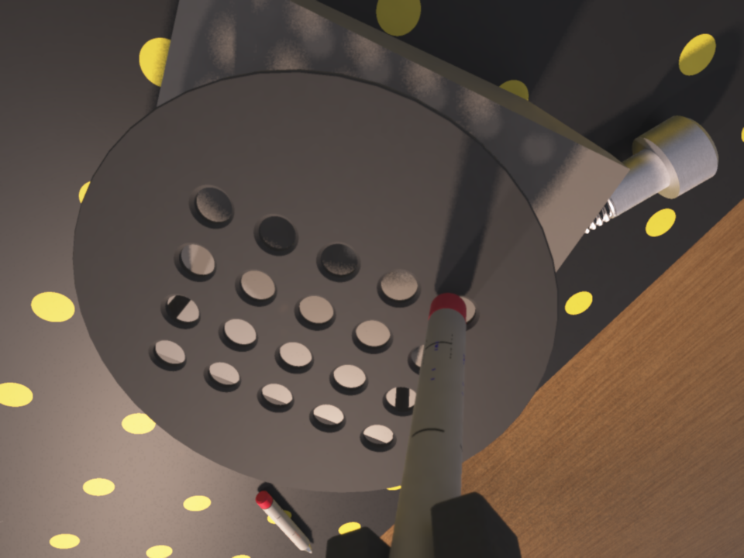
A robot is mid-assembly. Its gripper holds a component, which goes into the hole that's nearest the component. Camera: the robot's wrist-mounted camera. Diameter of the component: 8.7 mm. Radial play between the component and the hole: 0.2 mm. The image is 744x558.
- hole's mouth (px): [457, 314]
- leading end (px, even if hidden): [448, 307]
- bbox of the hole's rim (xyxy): [439, 298, 476, 329]
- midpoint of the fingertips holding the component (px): [420, 536]
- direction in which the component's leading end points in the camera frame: [0.18, -0.42, 0.89]
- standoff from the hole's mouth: 0.0020 m
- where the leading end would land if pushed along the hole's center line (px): [448, 302]

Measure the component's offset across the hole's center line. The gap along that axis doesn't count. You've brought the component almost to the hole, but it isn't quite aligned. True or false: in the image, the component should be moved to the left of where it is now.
False

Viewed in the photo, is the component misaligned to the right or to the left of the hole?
Left

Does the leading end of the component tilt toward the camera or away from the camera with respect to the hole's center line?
away

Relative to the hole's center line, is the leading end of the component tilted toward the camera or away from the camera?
away

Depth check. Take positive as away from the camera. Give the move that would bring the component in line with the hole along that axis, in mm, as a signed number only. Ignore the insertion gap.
+3.6

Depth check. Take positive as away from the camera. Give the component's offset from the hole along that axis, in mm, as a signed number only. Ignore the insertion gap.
-3.6

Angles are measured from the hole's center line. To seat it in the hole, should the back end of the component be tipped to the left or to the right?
right

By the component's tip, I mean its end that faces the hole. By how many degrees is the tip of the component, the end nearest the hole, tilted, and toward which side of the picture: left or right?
5° to the right
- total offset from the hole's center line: 0.0041 m
